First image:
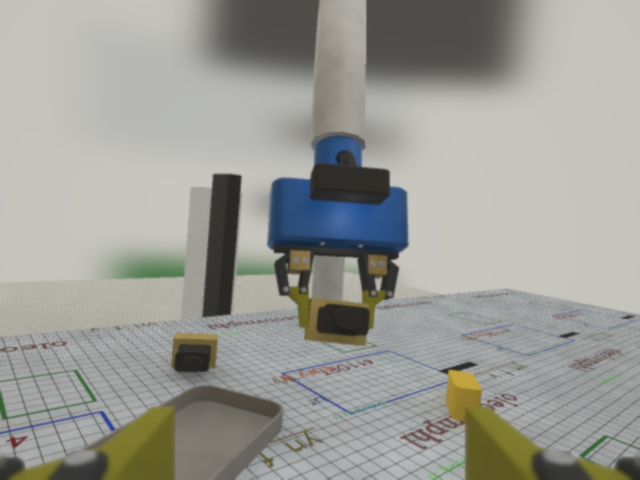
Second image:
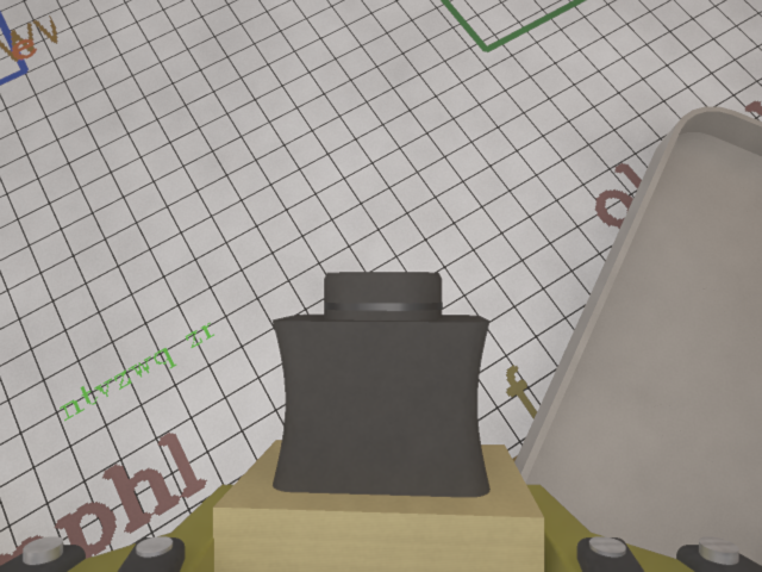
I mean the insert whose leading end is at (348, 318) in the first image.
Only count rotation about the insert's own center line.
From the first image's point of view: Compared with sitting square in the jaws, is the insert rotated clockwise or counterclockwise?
clockwise
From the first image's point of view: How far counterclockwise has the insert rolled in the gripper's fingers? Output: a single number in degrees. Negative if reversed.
-4
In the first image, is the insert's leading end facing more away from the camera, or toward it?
toward
